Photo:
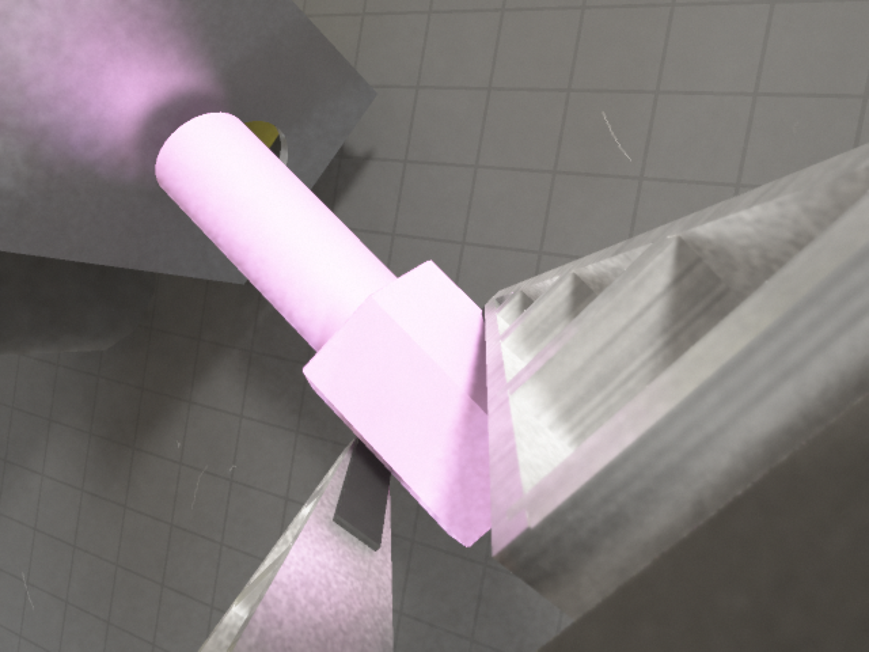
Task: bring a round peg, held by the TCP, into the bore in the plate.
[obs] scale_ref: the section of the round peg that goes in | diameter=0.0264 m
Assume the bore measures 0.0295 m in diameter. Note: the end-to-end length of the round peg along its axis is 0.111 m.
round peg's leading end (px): (204, 157)
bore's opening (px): (247, 167)
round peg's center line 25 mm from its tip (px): (268, 223)
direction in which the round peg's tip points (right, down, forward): [-0.70, -0.71, 0.11]
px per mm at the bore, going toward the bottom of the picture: 3.4
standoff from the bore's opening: 3.4 mm
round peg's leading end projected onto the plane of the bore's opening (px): (196, 149)
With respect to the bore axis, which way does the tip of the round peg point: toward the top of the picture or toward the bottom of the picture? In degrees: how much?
3 degrees up
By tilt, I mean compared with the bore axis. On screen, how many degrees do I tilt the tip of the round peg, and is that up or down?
3°, down
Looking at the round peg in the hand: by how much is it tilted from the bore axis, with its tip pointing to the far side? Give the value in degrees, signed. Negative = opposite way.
-8
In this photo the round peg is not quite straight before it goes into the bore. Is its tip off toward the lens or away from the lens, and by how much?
Toward the lens, 8°
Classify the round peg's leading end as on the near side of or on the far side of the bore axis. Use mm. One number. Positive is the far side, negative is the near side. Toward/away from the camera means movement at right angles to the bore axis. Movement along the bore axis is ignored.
-17.4
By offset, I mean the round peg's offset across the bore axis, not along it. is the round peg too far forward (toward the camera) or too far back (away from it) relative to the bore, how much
too far forward, 17.4 mm
